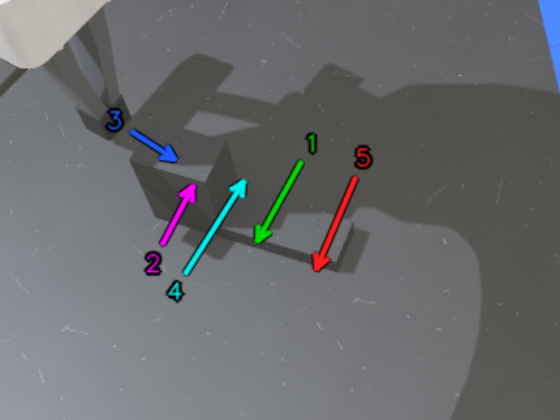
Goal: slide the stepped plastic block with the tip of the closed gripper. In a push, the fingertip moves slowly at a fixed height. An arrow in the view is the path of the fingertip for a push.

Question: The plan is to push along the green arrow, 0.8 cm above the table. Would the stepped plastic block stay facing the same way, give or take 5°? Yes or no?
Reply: No
